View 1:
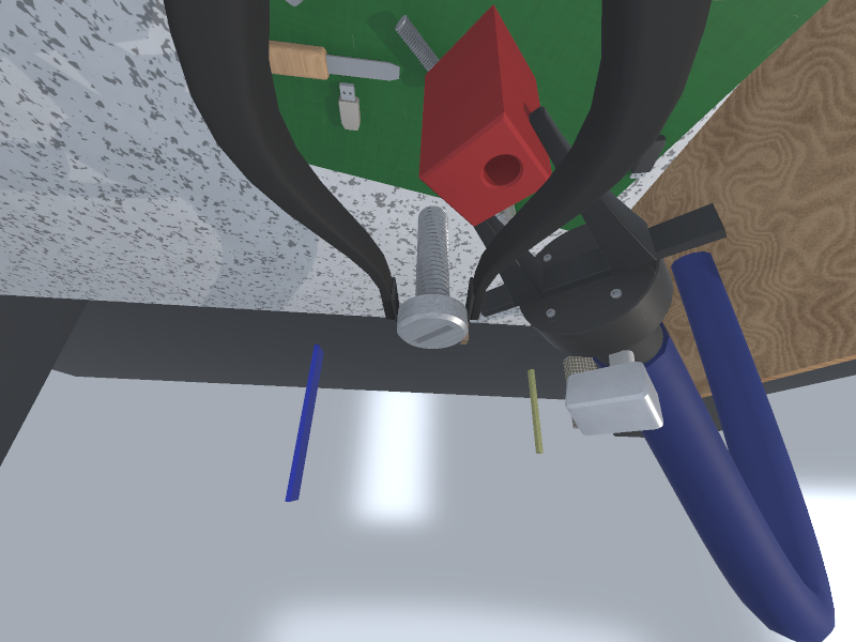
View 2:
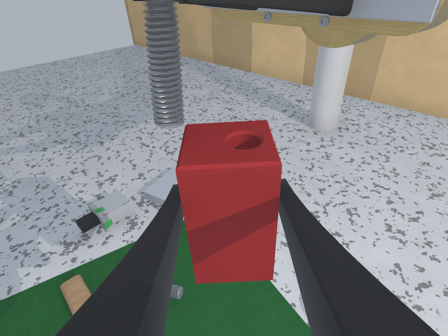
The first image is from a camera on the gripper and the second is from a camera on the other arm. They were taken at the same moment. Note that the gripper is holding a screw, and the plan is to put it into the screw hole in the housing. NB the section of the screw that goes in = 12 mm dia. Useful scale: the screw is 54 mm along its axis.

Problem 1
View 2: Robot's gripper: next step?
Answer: Swing the screw's rear end 5° left and 3° closer to the camera, pivoting on its leading end. Shift the screw 28.5 mm right and 7.3 mm closer to the camera. Then push it straight in.
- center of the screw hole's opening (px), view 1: (501, 172)
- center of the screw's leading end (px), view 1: (432, 217)
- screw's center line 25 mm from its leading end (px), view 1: (432, 265)
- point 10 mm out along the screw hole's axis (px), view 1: (503, 193)
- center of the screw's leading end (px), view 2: (169, 122)
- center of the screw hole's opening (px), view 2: (243, 139)
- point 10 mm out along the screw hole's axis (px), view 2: (243, 115)
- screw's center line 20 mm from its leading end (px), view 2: (165, 70)
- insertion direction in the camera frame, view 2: [0.05, 0.82, 0.57]
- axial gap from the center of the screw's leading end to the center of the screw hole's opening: 6.5 mm
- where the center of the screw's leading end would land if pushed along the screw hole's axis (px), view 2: (171, 137)
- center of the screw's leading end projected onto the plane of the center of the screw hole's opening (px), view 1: (433, 204)
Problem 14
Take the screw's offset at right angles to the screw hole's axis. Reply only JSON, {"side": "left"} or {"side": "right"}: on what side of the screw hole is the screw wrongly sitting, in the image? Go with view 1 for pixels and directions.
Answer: {"side": "left"}
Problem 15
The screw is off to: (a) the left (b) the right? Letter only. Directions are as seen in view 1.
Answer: a
